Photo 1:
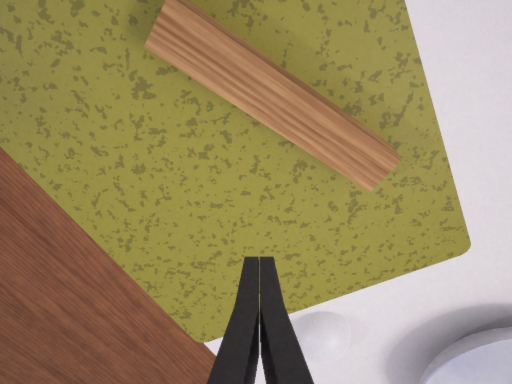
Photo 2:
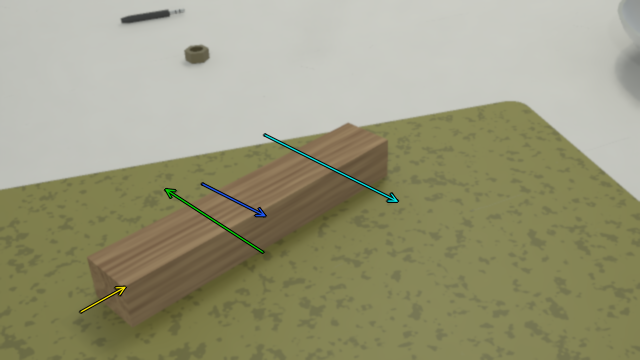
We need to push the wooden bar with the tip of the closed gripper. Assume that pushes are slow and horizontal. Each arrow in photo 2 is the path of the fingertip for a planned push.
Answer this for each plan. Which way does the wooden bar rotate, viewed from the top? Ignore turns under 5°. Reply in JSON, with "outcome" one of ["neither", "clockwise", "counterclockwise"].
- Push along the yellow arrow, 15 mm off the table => {"outcome": "neither"}
